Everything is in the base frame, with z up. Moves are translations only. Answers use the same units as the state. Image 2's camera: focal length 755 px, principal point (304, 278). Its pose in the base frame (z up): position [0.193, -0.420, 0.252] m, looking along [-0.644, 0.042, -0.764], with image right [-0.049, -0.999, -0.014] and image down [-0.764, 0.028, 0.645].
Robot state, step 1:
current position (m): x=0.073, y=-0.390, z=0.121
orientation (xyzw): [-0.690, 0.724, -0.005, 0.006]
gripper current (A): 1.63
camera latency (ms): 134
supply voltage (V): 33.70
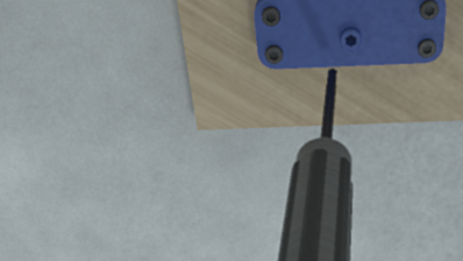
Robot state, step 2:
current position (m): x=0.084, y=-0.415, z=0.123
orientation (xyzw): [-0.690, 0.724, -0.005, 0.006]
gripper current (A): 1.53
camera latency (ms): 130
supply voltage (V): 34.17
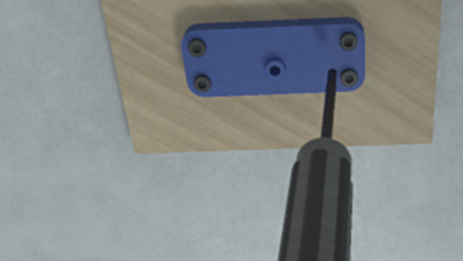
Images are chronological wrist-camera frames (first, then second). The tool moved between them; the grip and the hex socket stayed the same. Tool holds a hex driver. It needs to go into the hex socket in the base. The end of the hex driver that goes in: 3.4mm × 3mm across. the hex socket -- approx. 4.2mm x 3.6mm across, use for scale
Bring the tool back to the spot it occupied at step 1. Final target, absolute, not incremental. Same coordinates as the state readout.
x=0.073, y=-0.390, z=0.121

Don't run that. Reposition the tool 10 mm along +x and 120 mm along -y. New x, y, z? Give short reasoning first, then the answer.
Now at x=0.084, y=-0.415, z=0.123
Move by x=0.010, y=-0.120, z=0.000
x: 0.084 + 0.010 = 0.094
y: -0.415 - 0.120 = -0.535
z: 0.123 + 0.000 = 0.123
Answer: x=0.094, y=-0.535, z=0.123
